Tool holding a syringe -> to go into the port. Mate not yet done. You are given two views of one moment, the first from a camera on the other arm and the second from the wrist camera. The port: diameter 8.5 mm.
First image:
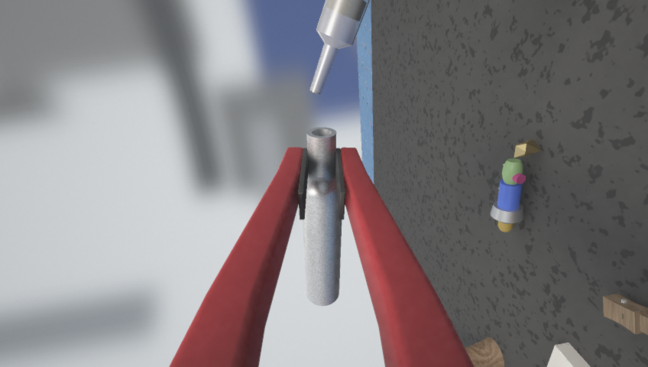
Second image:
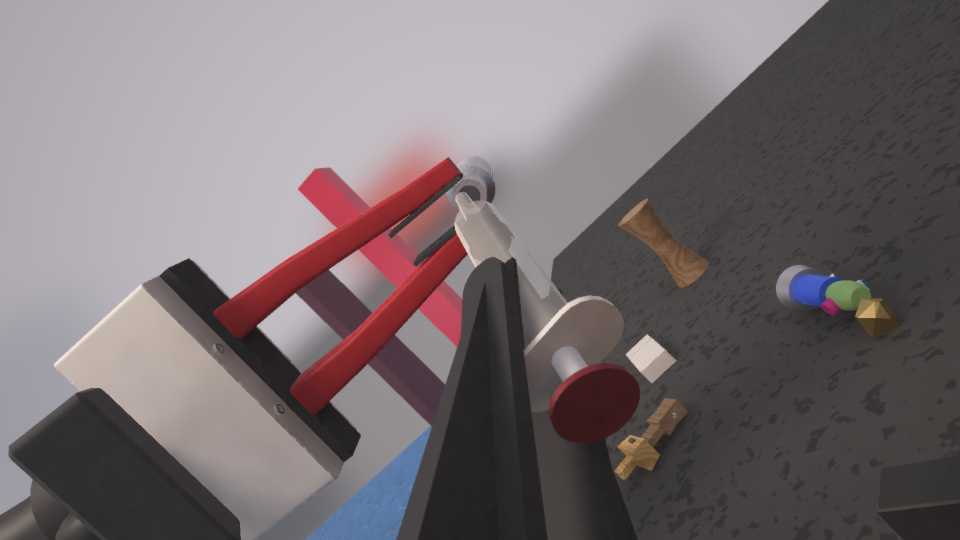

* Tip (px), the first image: (315, 91)
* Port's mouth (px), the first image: (321, 132)
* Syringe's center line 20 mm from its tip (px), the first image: (333, 39)
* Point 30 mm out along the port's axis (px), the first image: (321, 57)
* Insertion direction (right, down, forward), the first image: [0.00, 0.86, 0.52]
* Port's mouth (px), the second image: (469, 196)
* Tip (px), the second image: (461, 198)
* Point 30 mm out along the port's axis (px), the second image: (466, 207)
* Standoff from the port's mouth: 17.4 mm
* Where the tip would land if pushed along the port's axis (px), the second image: (463, 192)
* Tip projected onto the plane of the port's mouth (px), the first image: (316, 132)
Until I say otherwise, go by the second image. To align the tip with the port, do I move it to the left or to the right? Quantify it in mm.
2.0 mm right
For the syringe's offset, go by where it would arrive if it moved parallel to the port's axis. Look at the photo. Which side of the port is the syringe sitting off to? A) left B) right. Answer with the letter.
A
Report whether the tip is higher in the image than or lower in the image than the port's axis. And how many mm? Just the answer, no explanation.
1.5 mm higher
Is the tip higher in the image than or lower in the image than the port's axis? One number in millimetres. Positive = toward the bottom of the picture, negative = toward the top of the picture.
-1.5
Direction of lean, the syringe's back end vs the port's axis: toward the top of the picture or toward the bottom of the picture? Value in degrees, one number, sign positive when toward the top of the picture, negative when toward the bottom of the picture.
-14.3
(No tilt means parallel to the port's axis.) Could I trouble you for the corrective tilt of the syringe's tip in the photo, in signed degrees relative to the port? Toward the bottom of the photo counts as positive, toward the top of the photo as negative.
+14.3°
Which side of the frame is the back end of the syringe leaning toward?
Right
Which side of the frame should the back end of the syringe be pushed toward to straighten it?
Left
